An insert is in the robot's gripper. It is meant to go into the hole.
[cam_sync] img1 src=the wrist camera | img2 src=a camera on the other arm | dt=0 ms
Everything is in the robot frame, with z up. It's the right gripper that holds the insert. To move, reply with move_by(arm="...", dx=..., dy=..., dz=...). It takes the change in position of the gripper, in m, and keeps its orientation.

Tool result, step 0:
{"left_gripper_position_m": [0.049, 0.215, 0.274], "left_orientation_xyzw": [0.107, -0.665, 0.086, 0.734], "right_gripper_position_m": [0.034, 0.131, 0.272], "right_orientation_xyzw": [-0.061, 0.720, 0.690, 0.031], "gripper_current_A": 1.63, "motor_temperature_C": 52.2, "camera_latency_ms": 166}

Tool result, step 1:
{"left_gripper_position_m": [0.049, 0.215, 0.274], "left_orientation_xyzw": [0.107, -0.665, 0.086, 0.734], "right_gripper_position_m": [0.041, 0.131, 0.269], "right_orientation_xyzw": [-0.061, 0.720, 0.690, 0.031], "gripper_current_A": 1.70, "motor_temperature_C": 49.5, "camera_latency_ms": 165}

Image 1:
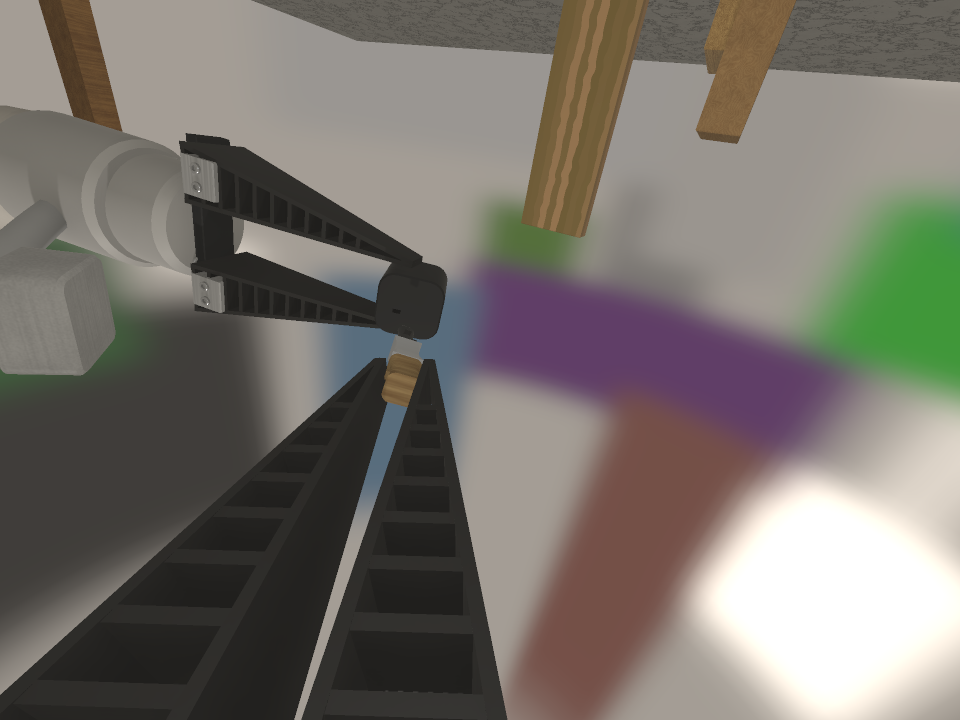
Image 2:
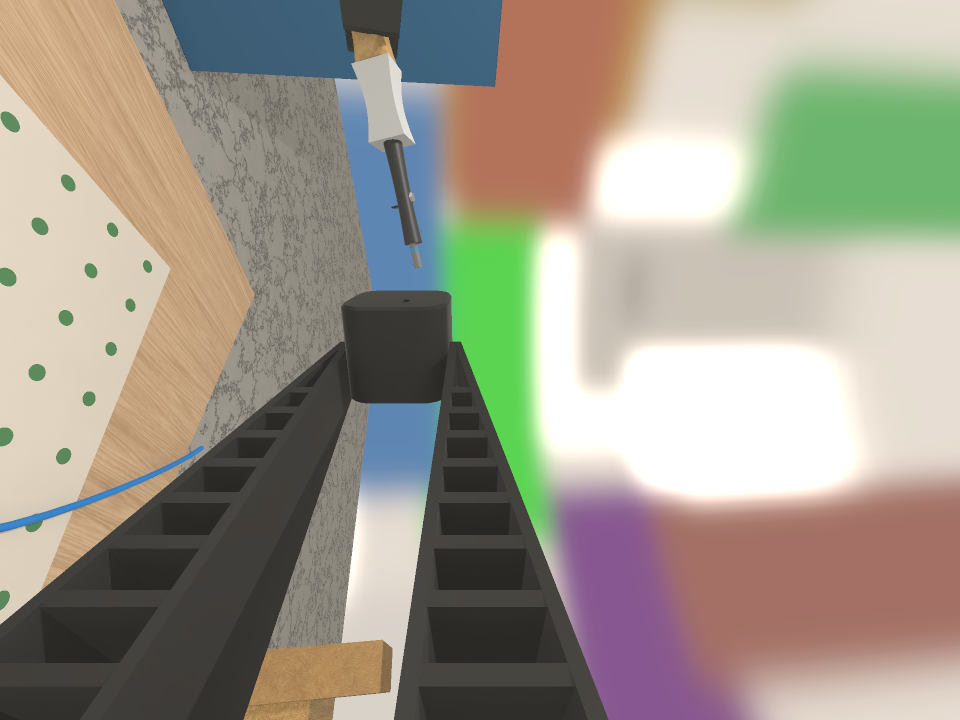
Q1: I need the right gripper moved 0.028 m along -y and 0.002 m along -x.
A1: move_by(arm="right", dx=-0.002, dy=-0.028, dz=0.000)
